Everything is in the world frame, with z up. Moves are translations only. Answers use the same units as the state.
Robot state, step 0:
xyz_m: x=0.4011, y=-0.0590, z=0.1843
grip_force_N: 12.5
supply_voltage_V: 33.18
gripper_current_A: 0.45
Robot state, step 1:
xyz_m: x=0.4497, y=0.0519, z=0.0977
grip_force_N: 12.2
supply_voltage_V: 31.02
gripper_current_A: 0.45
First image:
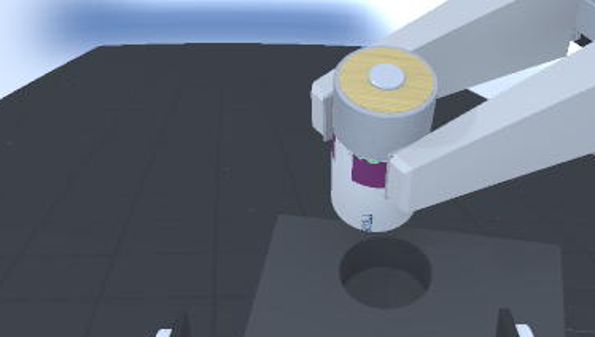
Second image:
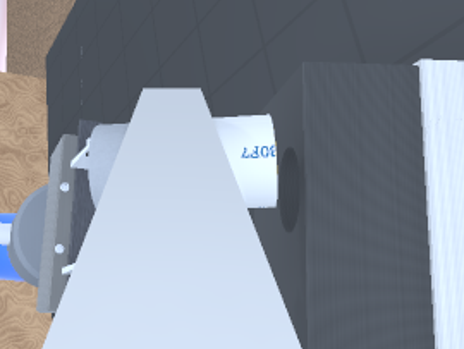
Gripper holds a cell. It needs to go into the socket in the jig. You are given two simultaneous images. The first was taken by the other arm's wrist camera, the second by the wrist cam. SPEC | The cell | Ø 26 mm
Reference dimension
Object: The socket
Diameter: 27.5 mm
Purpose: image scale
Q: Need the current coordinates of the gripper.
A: x=0.4497, y=0.0519, z=0.0977
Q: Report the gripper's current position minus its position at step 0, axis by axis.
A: x=0.0486, y=0.1109, z=-0.0866
